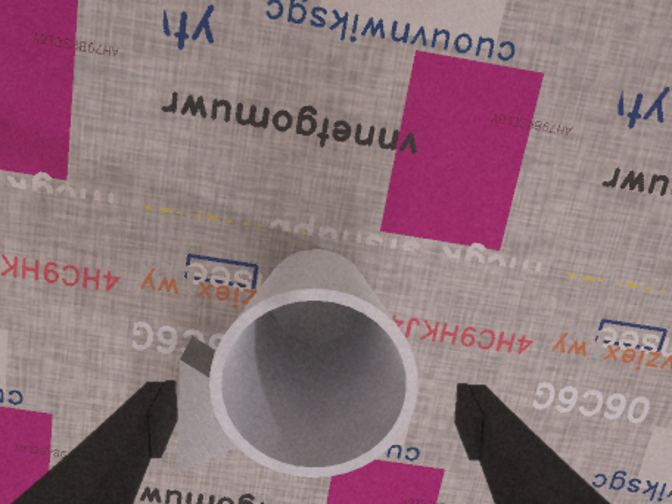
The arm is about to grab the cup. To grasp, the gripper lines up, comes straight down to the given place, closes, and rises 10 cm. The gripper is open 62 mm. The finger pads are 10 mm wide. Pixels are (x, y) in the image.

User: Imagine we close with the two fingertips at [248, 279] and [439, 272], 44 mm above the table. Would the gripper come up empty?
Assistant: Yes
